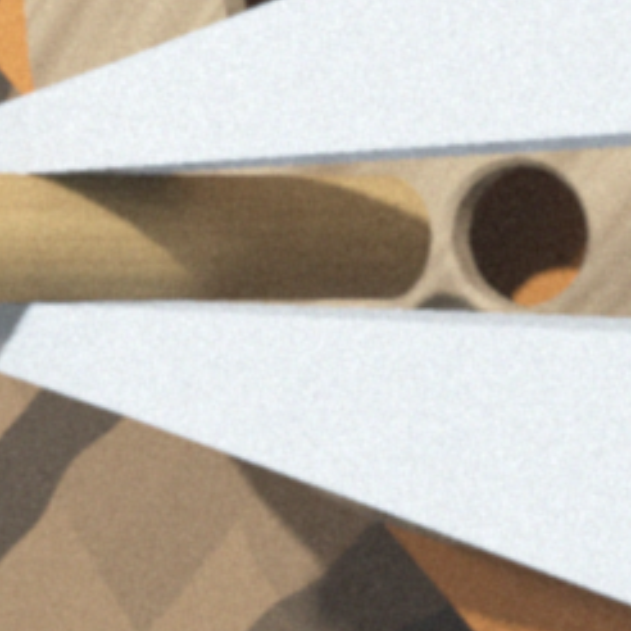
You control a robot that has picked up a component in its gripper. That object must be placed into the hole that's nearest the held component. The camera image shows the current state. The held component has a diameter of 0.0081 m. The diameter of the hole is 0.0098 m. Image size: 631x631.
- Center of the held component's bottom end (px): (387, 238)
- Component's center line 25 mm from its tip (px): (32, 237)
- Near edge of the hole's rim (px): (583, 235)
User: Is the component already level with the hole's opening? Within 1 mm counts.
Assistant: No
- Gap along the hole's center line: 0.0126 m
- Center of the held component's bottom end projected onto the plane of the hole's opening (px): (513, 236)
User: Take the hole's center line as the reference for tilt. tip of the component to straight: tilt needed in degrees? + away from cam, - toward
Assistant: +14°
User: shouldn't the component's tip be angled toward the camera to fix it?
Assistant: no
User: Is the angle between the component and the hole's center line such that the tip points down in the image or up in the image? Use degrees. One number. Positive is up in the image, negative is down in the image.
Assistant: -1
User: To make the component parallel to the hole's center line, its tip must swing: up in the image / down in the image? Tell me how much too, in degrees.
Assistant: Up, 1 degree
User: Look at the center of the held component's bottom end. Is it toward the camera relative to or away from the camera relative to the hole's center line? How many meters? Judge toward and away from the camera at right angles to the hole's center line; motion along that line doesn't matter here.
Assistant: Toward, 0.0001 m
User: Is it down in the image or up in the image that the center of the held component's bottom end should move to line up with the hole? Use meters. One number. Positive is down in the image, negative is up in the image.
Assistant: 0.0000
